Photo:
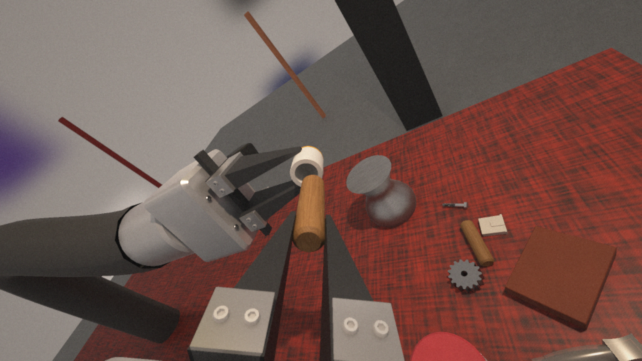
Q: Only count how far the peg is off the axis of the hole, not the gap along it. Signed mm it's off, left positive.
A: -5.4 mm
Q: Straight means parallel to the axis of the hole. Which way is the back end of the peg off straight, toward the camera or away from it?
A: Toward the camera, by 3°.
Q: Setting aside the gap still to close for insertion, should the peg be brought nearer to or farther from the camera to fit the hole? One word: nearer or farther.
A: nearer
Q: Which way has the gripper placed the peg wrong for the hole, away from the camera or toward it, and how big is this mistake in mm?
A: Away from the camera, 4.1 mm.
